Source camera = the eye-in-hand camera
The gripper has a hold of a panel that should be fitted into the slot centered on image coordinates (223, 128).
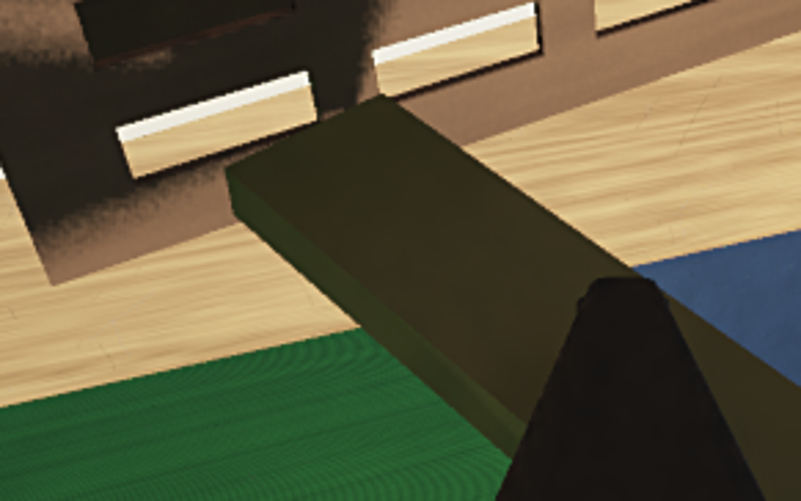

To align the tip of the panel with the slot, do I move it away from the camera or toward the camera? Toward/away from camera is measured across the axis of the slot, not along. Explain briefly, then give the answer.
Tip at (308, 151), slot at (223, 128)
Gap along the axis ≈ 8.6 mm
Pushed straight in, it lands at (285, 113)
Its miss has a component of 15.7 px away from the camera
Scale that way ≈ 7.54 px/mm
Offset = 15.7 / 7.54 = 2.1 mm
So: Toward
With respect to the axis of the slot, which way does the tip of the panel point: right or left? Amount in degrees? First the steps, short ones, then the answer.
Tip at (308, 151)
30 mm back along its center line: (489, 293)
If it were straight, that would be at (409, 313)
The difference has a component of 81.7 px right
At about 10.74 px/mm, that's 81.7 / 10.74 = 7.6 mm
Its rear end leans asin(7.6 / 30) = 15° that way, so its tip points left
So: Left, 15°
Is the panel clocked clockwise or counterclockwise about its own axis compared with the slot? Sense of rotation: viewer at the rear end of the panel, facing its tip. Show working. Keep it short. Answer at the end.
Across its tip, its midline runs from (227, 190) to (383, 114)
Matched to the slot, that would run from (228, 194) to (382, 111)
So it's rolled about 3° clockwise
So: Clockwise
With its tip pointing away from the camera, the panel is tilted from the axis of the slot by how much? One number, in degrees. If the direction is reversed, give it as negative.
-8
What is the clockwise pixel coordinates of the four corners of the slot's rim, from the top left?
(116, 129), (309, 71), (321, 126), (136, 186)
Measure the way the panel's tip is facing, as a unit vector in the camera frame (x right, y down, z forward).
[-0.71, -0.47, 0.53]
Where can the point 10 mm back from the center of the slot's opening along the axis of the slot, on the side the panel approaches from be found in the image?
(248, 173)
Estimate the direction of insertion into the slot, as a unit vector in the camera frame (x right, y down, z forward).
[-0.48, -0.52, 0.71]
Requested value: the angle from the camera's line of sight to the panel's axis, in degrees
46°
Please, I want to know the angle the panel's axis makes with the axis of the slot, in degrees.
17°
